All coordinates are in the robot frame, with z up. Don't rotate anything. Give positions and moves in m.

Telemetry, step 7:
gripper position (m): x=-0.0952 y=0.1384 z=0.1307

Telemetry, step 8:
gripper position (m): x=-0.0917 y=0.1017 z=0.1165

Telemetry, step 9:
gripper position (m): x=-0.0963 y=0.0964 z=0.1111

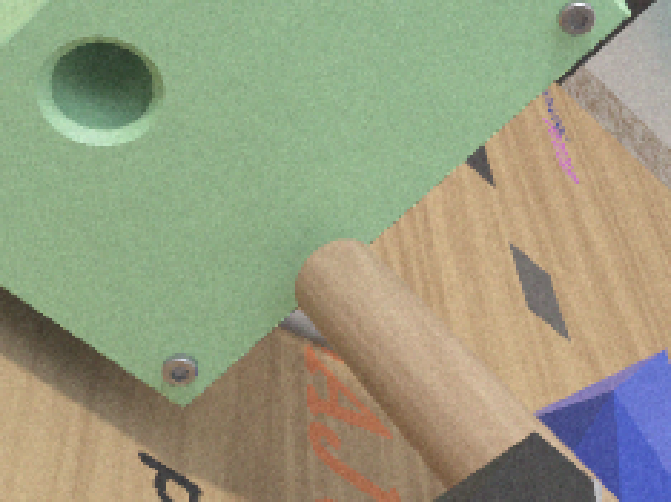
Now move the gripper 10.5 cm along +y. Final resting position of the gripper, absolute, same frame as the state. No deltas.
x=-0.0963 y=0.2014 z=0.1111
